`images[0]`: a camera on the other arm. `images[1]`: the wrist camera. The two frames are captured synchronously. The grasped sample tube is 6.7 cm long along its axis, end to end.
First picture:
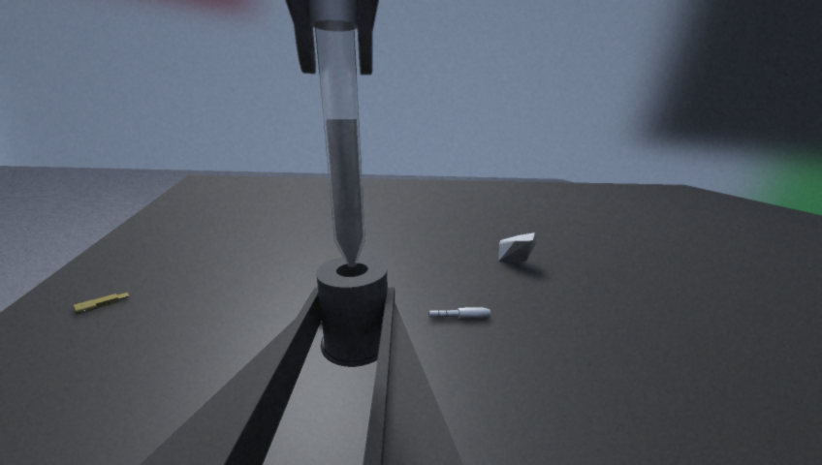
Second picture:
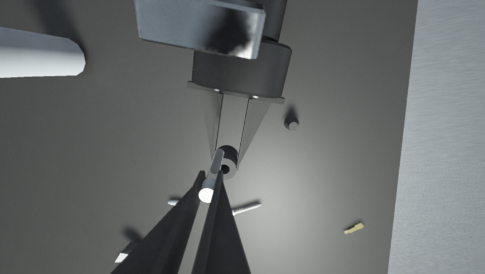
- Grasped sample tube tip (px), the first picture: x=351, y=265
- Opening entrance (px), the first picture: x=352, y=269
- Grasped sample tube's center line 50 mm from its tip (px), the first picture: x=336, y=55
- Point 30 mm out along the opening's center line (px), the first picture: x=346, y=190
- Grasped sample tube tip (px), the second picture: x=220, y=149
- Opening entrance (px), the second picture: x=224, y=169
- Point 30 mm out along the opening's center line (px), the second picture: x=220, y=186
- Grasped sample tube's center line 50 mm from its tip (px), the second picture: x=211, y=179
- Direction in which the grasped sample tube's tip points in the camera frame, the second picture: [0.01, -0.34, 0.94]
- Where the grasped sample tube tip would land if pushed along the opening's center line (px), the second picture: x=222, y=143
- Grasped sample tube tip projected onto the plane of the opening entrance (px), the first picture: x=355, y=316

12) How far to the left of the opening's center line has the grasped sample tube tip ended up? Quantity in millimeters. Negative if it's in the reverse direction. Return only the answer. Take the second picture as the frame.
7.8

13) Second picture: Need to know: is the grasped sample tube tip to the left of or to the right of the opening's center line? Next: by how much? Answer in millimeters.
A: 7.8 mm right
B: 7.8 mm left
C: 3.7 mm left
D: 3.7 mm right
B

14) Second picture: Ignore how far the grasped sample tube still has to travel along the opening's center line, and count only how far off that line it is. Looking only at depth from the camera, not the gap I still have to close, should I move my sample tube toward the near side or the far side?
Toward the far side.

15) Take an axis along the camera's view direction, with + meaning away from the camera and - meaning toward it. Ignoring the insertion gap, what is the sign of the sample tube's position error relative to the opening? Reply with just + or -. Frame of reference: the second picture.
-

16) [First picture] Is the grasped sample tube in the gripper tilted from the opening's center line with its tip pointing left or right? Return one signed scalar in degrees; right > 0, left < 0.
0
